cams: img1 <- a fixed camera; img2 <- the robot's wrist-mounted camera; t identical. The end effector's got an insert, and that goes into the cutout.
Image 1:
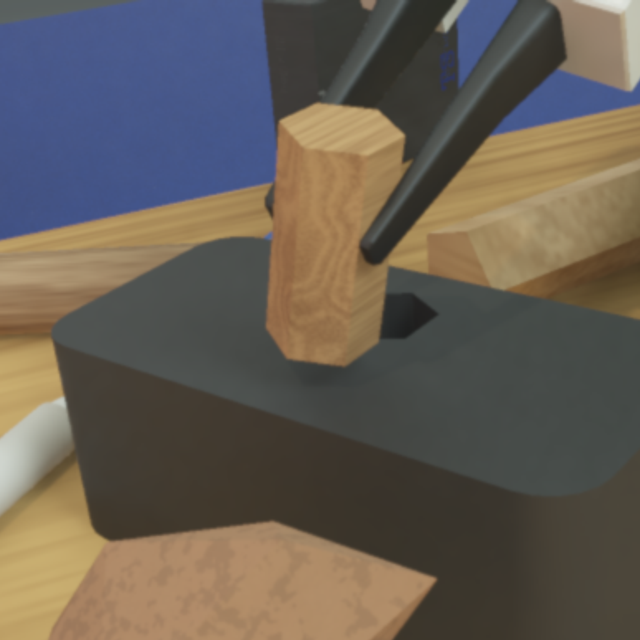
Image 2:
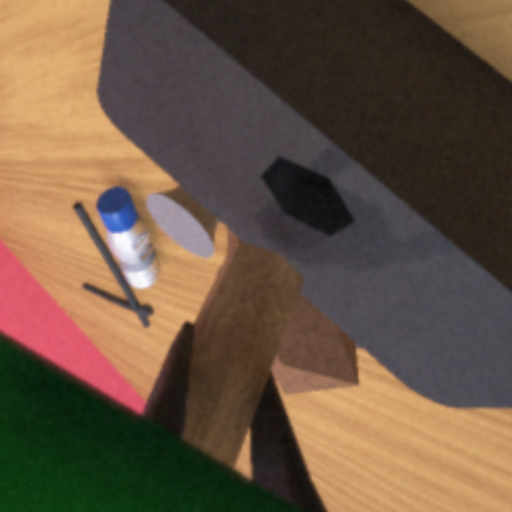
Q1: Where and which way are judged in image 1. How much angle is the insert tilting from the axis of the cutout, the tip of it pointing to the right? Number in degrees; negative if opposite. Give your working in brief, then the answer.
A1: Tip at (322, 335)
30 mm back along its center line: (338, 163)
If it were straight, that would be at (305, 154)
The difference has a component of 32.3 px to the right
At about 6.83 px/mm, that's 32.3 / 6.83 = 4.7 mm
Its back end leans asin(4.7 / 30) = 9° that way, so its tip points to the left
=> -9

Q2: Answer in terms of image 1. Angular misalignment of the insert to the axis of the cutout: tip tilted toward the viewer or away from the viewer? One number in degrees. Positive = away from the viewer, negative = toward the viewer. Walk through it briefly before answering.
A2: If it were straight, the insert would be seen about 64° from end-on
It's seen about 57° from end-on
Its back end leans 64 - 57 = 7° toward the viewer, so its tip points away from the viewer
=> 7

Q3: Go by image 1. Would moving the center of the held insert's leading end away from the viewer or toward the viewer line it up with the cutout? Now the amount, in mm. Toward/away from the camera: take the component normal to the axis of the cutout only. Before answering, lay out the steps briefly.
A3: Image 1: tip at (322, 335), cutout at (379, 315)
Image 2: tip at (265, 264), cutout at (305, 197)
Let g be the gap along the axis, d the offset away from image 1's camera, and s the offset to the right in image 1
s ≈ -9.8 mm
In image 1 it looks -2.5 mm out along the axis: 0.9 g + 0.43 d + 0.01 s = -2.5
In image 2 it looks 16.7 mm out along the axis: 0.86 g - 0.44 d - 0.26 s = 16.7
Solving: g = 6.6 mm, d = -19.3 mm
=> 19.3 mm away
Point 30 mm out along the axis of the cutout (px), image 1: (368, 150)
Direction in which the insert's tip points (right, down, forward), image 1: [-0.06, 0.81, 0.59]
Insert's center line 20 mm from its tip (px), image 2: (225, 358)
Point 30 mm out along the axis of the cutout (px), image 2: (209, 332)
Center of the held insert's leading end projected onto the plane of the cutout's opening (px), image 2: (281, 241)
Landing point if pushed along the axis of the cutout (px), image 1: (325, 371)
